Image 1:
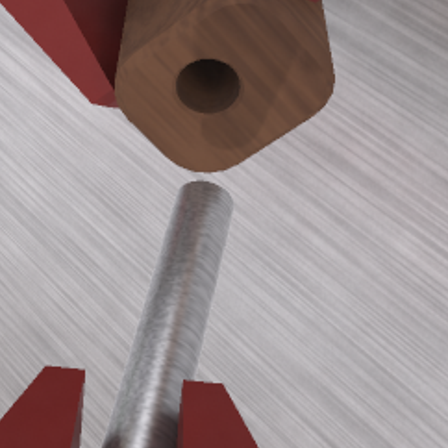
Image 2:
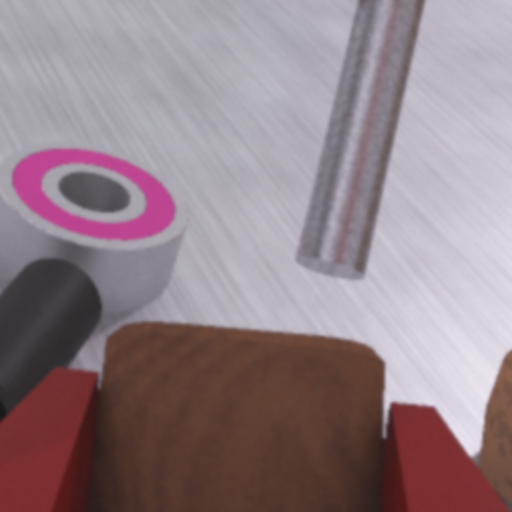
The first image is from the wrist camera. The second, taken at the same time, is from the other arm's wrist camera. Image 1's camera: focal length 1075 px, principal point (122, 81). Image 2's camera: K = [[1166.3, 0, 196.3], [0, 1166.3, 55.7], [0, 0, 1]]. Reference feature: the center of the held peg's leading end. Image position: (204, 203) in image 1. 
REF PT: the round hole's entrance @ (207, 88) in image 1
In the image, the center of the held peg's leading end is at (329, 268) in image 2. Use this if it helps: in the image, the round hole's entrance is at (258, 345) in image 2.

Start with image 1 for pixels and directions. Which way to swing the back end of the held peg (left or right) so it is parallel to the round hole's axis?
right

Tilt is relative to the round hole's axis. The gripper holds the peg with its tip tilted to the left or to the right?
The tip is tilted to the right.

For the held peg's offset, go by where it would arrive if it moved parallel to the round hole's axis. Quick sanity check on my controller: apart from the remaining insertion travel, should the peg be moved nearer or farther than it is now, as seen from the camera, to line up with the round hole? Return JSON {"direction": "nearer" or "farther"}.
{"direction": "nearer"}

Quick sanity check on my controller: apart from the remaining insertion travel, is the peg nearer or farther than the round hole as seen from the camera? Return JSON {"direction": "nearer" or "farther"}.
{"direction": "farther"}

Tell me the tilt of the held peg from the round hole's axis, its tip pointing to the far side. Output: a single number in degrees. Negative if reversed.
-5.0

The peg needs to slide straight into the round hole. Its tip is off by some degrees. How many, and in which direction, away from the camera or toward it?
5.0 degrees, toward the camera.
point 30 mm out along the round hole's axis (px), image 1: (204, 222)
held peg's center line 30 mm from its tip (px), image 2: (383, 37)
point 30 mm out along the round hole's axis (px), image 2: (276, 82)
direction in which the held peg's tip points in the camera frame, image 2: [-0.26, 0.90, -0.34]
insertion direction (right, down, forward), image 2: [-0.09, 0.92, -0.39]
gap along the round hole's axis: 10.9 mm
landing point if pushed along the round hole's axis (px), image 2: (325, 364)
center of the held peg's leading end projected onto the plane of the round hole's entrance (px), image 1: (205, 157)

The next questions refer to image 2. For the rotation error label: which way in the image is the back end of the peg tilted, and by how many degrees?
Right, 10.3°

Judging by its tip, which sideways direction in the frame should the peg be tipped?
Right

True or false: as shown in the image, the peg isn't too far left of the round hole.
True

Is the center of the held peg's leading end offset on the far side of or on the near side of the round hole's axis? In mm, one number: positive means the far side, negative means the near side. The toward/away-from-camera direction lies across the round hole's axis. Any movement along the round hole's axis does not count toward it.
9.5

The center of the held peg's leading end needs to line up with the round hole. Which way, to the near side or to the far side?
near side
